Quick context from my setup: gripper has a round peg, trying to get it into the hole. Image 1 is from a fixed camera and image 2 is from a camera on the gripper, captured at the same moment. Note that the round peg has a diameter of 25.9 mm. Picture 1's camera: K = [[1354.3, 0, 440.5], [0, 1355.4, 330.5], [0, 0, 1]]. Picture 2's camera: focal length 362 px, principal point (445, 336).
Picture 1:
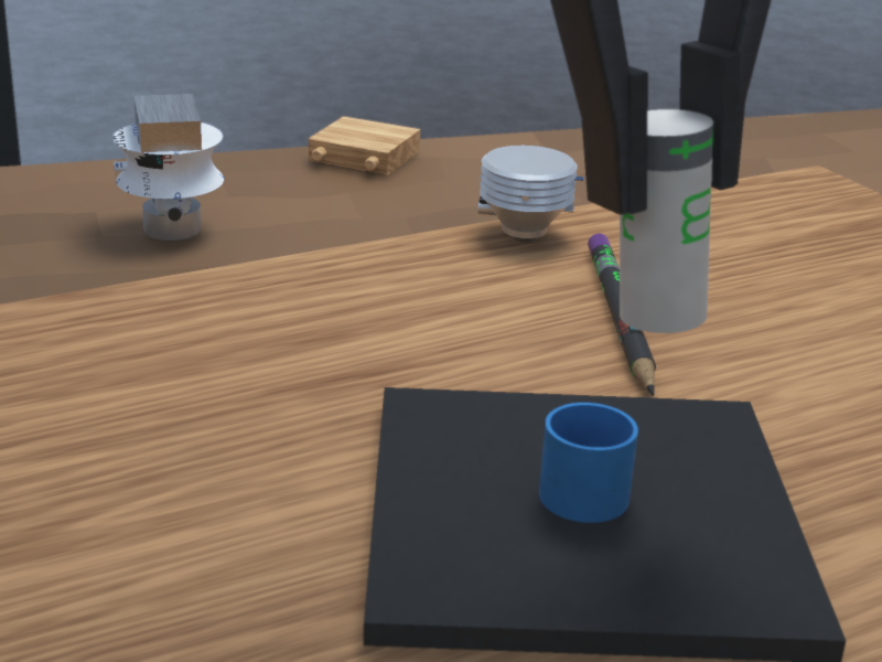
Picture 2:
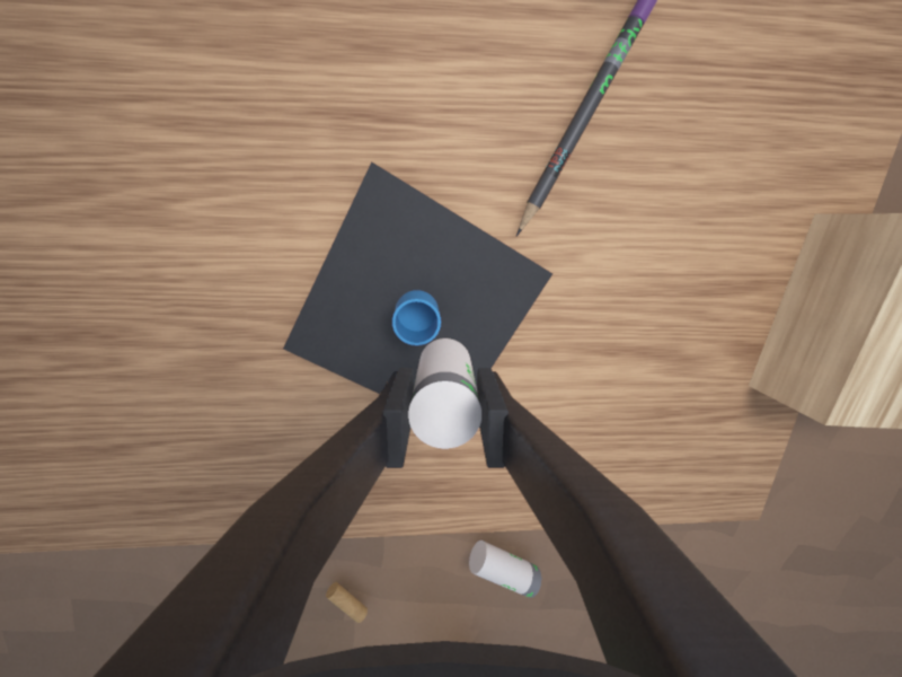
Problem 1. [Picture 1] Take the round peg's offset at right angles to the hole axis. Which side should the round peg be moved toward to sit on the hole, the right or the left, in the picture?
left

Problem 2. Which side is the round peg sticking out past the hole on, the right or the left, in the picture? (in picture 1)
right

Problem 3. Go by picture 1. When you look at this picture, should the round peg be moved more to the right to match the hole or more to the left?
left

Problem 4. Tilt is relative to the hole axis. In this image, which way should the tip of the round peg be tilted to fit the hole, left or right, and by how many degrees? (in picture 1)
Left, 6 degrees
